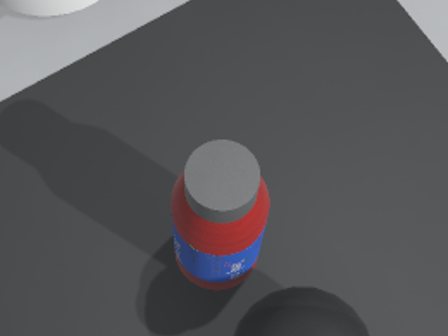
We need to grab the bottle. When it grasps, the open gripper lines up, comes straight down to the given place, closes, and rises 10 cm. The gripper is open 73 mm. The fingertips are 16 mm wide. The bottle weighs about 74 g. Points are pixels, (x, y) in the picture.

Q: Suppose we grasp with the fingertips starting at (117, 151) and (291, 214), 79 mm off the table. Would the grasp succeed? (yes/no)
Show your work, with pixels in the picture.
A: Way in: clear.
The fingers overlap it by 20 mm from their tips.
Width at the pads: 32 mm
Once gripped, the pads press on it about 15° from head-on.
Weight: about 74 g
Center of mass: (218, 220), 2 mm horizontally from the middle of where it's gripped
The pads can hold that.
Answer: yes
